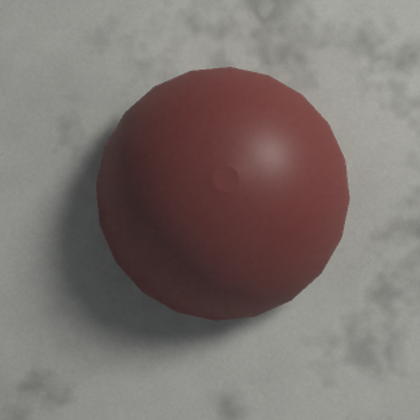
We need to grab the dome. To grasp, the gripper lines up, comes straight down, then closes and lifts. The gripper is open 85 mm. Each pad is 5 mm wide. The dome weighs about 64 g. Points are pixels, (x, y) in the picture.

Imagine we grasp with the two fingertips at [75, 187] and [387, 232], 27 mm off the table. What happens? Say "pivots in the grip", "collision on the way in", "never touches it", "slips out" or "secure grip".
slips out
